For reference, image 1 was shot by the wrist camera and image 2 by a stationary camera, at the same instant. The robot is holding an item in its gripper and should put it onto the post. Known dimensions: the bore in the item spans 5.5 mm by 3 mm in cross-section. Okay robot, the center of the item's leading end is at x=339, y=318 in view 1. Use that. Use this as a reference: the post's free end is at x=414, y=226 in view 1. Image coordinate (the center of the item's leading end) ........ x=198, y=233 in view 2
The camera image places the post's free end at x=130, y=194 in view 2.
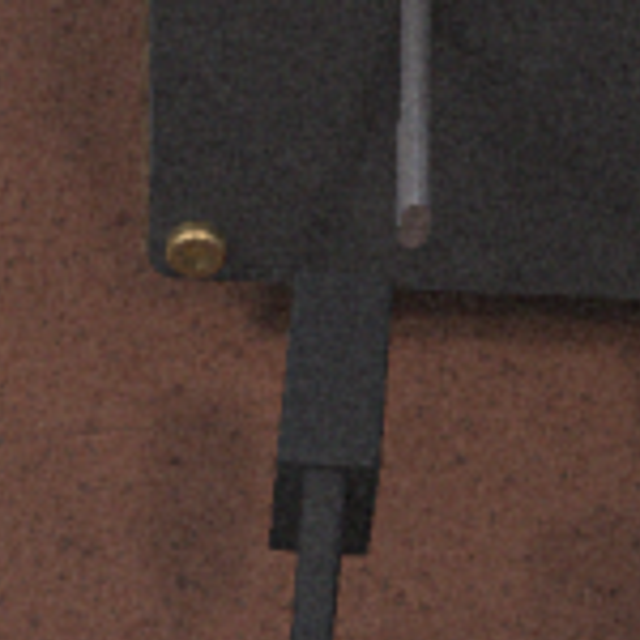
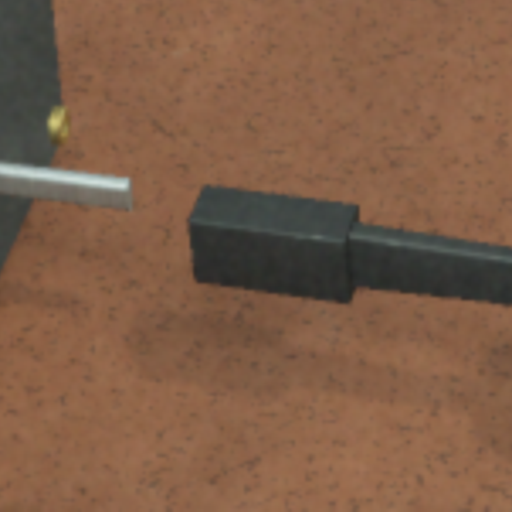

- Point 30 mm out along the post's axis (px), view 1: x=412, y=491
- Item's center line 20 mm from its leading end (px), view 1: x=324, y=494
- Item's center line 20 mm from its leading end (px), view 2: x=341, y=252
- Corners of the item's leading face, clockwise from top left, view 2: x=203, y=182, x=210, y=245, x=194, y=284, x=186, y=220
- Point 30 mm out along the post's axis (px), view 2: x=340, y=222
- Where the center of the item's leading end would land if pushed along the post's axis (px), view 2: x=118, y=222
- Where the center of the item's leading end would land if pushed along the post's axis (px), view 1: x=342, y=221
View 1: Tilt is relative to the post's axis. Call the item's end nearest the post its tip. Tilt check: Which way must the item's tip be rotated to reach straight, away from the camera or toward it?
The tip must be rotated 2° toward the camera.
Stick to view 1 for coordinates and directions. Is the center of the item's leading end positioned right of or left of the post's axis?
Left
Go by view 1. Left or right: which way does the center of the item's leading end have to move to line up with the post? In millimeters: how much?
6.5 mm right
